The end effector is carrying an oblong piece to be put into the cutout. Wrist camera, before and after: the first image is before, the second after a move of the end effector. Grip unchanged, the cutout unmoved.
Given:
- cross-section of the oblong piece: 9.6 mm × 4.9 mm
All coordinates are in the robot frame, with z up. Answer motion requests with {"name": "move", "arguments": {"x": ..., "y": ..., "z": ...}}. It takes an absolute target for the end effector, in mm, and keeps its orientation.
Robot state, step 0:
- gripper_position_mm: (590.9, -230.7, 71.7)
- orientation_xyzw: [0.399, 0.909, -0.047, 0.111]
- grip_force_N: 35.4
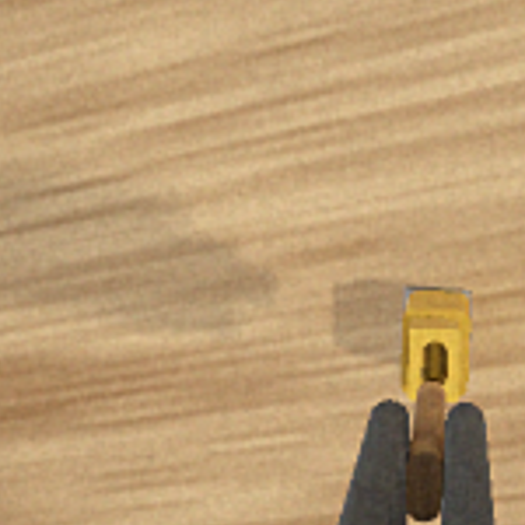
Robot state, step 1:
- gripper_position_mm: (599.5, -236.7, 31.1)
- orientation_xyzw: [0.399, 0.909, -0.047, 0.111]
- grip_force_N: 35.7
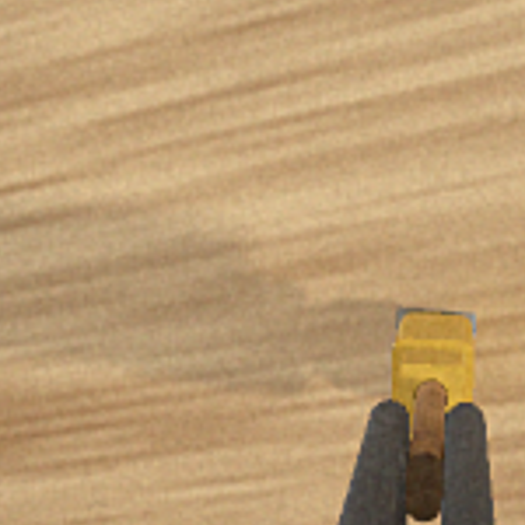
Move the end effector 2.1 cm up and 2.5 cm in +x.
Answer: {"name": "move", "arguments": {"x": 624.5, "y": -236.7, "z": 52.1}}
